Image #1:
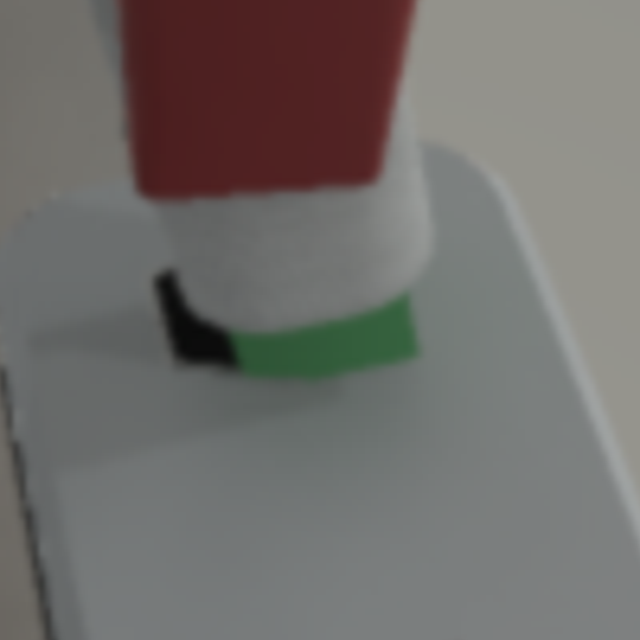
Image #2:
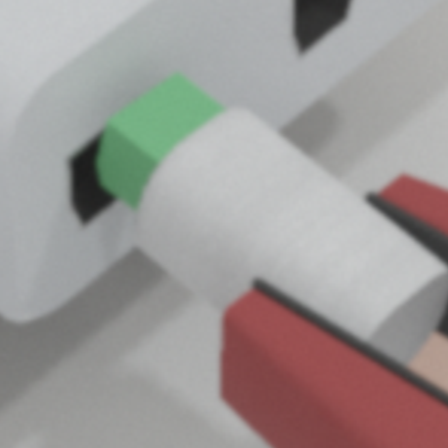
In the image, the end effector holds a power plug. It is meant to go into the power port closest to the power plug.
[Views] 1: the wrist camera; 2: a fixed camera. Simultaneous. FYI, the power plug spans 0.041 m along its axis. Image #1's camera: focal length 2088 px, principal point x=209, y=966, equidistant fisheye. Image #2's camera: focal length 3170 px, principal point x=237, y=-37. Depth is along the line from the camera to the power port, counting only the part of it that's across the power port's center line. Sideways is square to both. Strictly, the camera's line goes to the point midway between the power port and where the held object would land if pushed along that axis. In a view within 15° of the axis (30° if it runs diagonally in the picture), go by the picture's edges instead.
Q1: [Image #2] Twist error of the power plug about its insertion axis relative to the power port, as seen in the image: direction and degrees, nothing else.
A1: clockwise 4°

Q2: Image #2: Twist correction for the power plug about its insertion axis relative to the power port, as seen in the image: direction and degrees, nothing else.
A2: counterclockwise 4°

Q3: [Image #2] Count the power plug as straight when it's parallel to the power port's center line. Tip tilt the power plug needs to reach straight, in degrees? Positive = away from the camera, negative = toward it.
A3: +7°

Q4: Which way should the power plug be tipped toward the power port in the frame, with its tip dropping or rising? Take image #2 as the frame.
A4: dropping

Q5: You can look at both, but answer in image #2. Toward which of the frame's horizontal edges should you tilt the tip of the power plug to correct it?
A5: Toward the bottom edge

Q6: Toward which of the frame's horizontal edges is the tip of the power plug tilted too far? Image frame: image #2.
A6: Toward the top edge

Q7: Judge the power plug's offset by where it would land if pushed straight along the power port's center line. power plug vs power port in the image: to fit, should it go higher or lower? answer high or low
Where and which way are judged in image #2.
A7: low
